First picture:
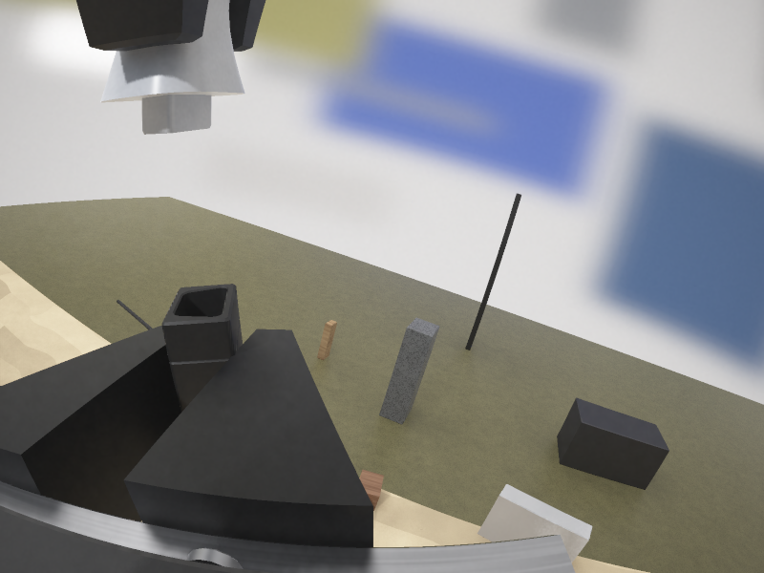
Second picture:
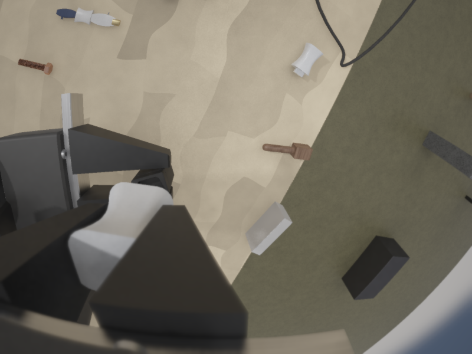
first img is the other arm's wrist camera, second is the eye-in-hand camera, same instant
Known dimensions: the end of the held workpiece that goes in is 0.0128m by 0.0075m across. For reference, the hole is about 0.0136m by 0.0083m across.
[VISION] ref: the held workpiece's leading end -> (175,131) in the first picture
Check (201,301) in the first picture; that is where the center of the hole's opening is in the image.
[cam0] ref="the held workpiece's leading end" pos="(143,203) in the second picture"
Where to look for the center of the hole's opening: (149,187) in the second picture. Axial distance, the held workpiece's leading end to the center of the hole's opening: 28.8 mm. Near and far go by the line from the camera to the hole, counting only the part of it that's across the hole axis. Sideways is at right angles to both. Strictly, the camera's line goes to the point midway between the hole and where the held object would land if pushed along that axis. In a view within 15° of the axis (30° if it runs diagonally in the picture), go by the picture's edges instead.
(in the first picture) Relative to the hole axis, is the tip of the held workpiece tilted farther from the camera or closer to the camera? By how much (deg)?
Farther, 3 deg

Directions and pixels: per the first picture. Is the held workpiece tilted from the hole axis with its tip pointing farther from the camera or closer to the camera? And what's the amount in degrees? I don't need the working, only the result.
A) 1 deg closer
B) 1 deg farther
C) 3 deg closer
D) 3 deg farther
D

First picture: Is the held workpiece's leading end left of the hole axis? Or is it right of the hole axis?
Left

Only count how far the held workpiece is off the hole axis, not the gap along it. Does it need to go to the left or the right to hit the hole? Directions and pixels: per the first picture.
right

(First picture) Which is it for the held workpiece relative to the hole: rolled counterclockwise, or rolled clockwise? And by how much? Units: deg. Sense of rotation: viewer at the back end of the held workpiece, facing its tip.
Clockwise, 22 deg

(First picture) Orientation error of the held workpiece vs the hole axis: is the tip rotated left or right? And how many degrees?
Left, 1 deg

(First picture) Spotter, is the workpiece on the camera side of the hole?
No

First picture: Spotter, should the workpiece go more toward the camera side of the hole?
Yes
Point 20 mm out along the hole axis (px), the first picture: (189,184)
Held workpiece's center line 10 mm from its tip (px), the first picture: (175,71)
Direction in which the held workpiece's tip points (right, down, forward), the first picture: [-0.05, 0.92, 0.39]
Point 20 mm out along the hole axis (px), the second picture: (142,203)
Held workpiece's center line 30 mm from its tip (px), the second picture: (121,246)
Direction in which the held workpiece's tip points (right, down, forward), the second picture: [-0.10, -0.32, 0.94]
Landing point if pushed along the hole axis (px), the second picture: (154,180)
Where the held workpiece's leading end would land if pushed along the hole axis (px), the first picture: (189,295)

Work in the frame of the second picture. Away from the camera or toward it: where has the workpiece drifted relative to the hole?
Toward it
